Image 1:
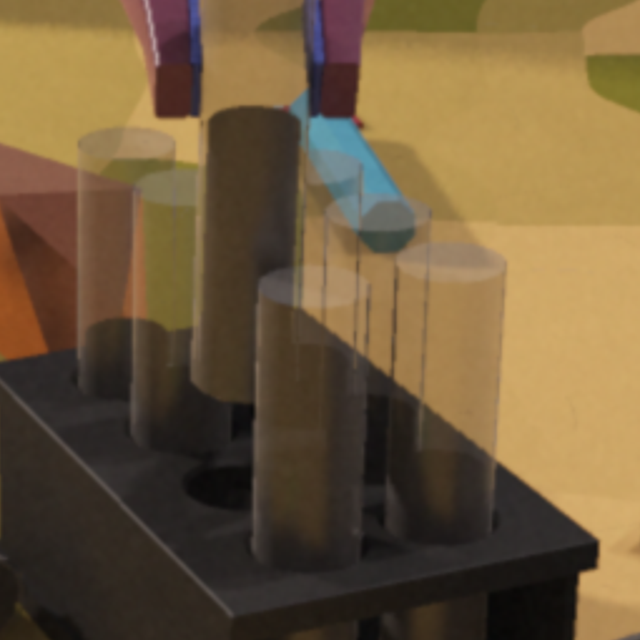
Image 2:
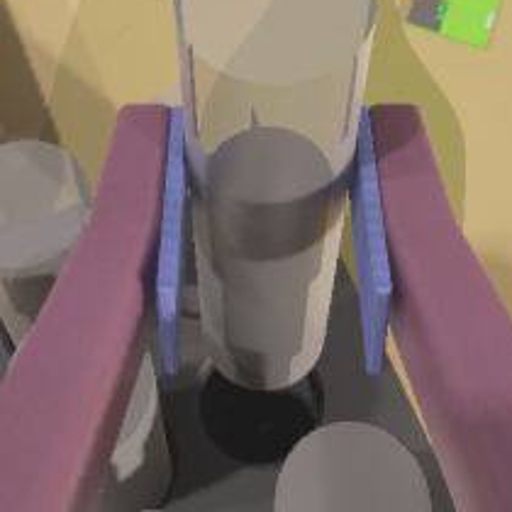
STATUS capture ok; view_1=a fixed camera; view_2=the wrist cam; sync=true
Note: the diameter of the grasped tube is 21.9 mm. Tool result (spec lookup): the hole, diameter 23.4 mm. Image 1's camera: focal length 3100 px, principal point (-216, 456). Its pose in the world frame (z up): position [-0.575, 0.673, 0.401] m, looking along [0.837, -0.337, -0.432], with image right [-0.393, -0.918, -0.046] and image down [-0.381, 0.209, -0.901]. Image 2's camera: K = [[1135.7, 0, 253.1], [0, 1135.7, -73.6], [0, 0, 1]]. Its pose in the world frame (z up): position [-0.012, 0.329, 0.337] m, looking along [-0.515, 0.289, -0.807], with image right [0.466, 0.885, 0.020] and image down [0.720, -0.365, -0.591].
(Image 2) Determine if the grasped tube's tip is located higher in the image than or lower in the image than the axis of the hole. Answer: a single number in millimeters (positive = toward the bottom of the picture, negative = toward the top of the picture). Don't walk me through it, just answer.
-5
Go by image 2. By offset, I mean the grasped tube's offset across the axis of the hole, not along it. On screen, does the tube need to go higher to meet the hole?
No
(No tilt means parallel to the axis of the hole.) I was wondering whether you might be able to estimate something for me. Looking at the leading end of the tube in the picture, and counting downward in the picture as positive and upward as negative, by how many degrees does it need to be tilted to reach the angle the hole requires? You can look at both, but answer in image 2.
-2°
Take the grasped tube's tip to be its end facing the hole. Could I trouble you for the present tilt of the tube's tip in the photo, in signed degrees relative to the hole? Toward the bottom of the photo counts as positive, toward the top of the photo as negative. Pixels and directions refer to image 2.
+2°
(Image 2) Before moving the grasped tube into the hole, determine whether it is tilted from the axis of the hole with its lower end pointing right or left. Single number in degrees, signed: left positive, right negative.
-1
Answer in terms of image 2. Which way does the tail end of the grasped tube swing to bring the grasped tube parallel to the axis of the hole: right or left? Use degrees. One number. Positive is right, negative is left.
+1
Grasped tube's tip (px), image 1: (244, 382)
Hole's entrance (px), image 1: (241, 484)
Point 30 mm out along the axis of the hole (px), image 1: (244, 356)
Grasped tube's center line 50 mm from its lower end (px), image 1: (252, 160)
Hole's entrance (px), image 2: (258, 398)
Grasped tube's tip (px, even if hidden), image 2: (263, 329)
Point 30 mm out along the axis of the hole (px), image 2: (263, 354)
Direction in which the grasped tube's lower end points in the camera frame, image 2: [-0.01, 0.62, 0.78]
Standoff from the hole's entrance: 26 mm
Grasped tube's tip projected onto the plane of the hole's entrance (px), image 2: (260, 369)
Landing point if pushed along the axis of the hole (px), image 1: (241, 495)
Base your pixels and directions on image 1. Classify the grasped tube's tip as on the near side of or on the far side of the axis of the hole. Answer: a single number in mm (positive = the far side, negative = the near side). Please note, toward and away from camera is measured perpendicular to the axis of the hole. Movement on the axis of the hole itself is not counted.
-5
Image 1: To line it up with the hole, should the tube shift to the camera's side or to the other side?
the other side
